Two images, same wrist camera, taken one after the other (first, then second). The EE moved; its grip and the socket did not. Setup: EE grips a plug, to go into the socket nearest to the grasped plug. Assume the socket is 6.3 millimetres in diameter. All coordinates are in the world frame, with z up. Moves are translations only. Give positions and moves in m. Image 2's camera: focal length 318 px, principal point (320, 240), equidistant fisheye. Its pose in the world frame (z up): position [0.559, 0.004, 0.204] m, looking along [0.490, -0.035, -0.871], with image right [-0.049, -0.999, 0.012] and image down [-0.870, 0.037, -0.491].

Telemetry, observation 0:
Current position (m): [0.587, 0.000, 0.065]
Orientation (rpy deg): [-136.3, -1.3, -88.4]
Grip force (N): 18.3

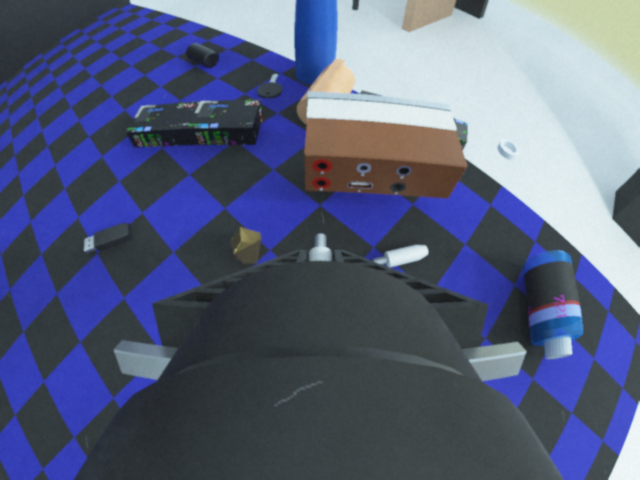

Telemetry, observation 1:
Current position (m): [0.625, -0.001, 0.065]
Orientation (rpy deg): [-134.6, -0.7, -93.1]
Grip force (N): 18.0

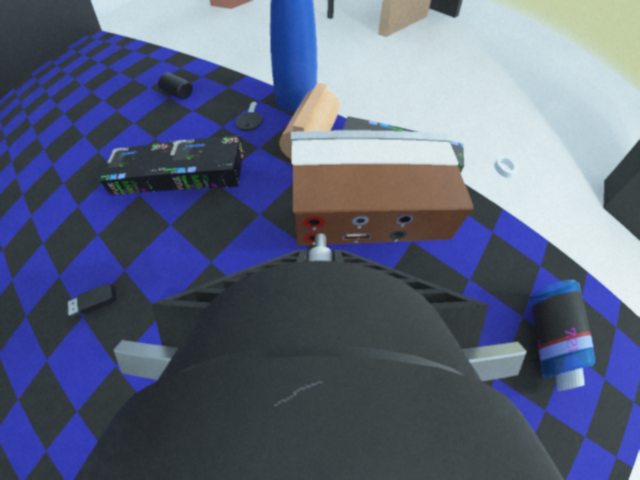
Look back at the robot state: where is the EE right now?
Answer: [0.625, -0.001, 0.065]
